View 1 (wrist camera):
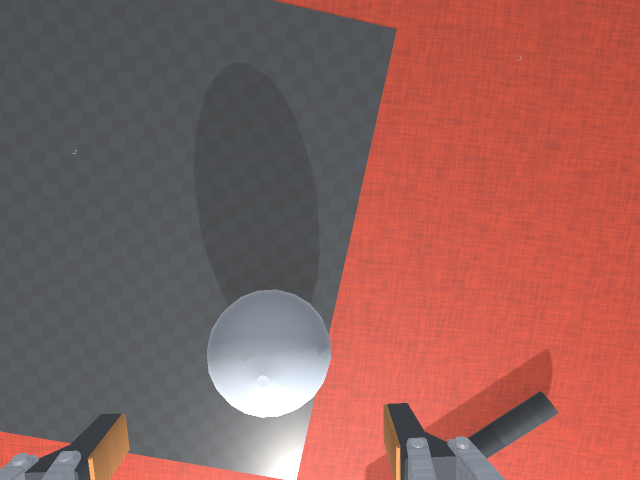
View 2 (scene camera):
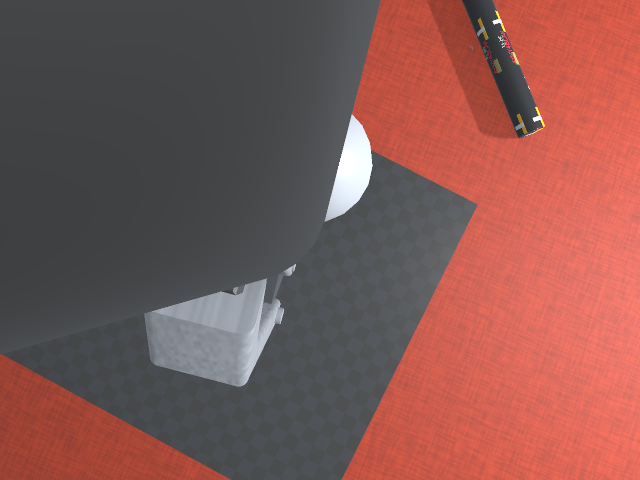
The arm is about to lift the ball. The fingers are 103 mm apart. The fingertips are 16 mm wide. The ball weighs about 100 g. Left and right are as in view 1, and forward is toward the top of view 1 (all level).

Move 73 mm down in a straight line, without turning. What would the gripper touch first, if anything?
Nothing
